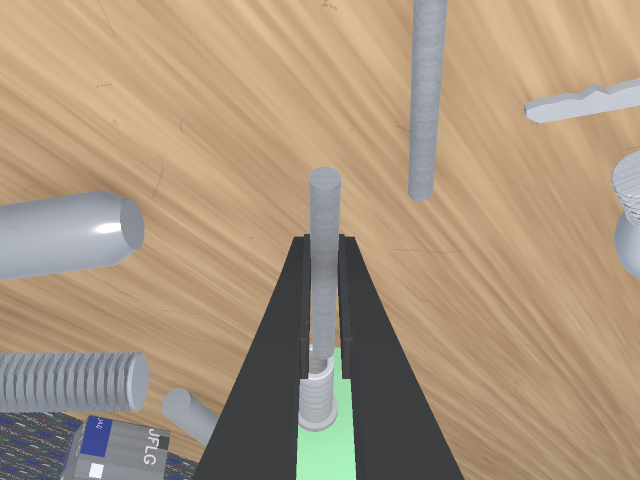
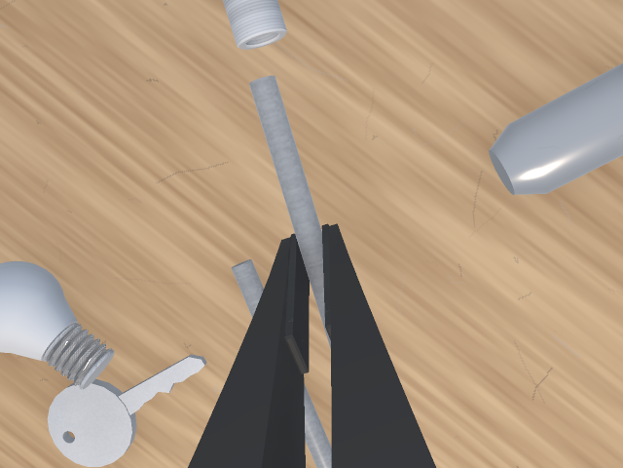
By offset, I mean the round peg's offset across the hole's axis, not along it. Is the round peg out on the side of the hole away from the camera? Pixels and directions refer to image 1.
No
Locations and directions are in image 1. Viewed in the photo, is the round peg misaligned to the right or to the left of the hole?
Right
